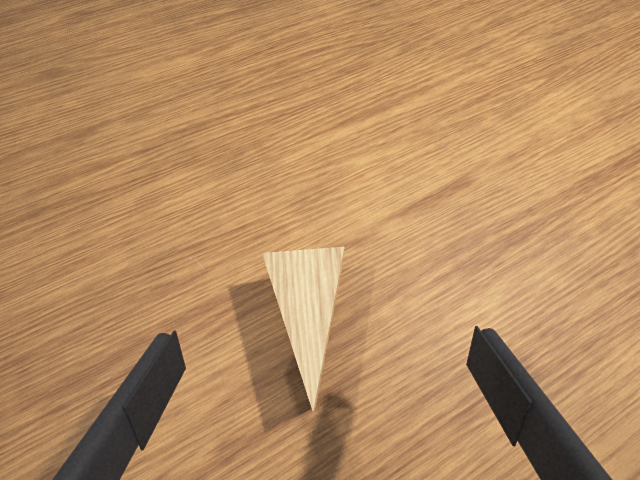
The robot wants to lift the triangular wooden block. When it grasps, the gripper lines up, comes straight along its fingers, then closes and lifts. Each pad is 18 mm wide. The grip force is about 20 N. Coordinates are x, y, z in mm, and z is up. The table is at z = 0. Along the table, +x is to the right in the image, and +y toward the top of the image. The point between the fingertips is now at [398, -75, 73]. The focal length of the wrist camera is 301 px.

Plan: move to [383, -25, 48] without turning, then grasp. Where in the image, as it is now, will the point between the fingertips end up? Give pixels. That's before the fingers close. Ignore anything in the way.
[294, 250]

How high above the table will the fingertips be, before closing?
48 mm

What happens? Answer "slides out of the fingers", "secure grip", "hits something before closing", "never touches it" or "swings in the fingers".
never touches it

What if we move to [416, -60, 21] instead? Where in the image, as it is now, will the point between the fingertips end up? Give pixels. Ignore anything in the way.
[360, 331]

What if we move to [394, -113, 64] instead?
[315, 472]

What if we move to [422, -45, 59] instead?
[380, 280]
